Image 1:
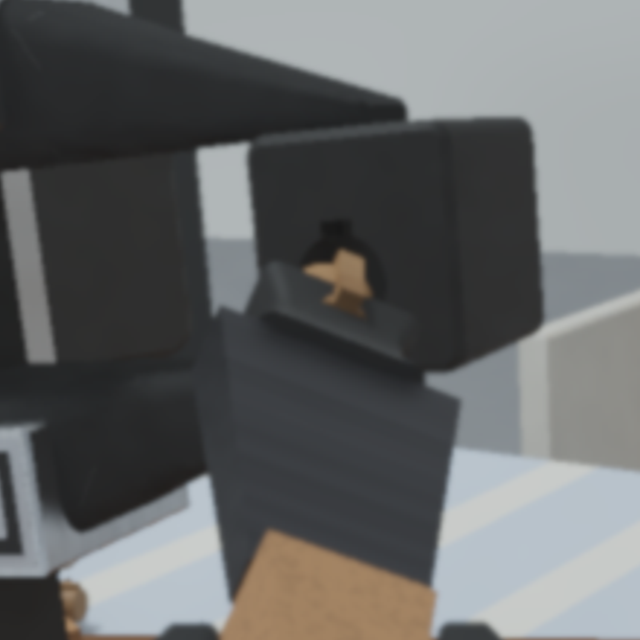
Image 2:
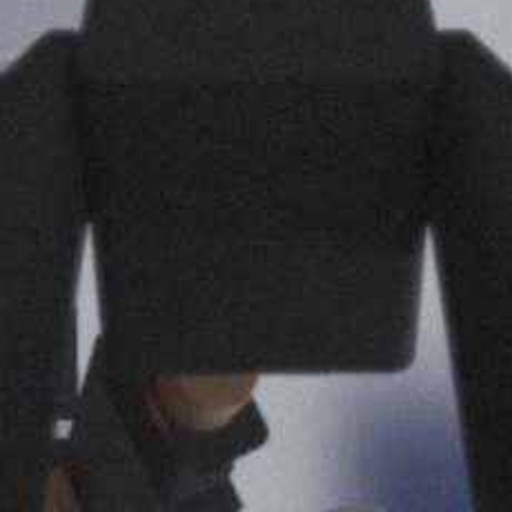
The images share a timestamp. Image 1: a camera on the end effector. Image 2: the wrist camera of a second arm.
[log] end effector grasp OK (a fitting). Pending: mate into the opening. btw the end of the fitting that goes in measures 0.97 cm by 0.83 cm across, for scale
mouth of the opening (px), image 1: (341, 283)
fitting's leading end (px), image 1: (327, 306)
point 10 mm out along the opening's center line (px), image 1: (299, 294)
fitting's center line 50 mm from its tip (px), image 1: (328, 615)
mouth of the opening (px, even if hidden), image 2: (224, 292)
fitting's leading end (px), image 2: (216, 364)
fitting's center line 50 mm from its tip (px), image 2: (94, 506)
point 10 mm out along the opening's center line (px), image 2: (226, 376)
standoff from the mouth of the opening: 13.0 mm
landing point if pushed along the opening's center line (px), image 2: (214, 258)
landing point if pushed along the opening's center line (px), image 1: (379, 291)
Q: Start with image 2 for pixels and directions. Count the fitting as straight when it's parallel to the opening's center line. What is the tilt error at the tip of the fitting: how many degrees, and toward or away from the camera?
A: 22.0° toward the camera
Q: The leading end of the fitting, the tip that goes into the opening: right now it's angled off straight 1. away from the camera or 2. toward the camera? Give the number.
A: 2
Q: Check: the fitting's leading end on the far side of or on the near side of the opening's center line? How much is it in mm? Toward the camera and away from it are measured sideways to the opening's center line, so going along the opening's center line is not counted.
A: far side, 4.0 mm
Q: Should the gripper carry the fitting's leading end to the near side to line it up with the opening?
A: yes
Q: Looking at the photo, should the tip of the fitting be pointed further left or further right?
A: It should be pointed further left.
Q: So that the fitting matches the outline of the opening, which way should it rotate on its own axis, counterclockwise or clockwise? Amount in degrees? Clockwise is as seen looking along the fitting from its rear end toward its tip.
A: counterclockwise, 32.1°
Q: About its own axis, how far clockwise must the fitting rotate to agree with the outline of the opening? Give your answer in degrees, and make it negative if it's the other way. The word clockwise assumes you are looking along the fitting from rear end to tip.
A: -32.1
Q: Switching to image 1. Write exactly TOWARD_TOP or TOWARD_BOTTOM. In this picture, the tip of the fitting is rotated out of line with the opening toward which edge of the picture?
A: TOWARD_TOP
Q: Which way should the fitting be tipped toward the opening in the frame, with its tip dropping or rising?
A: dropping
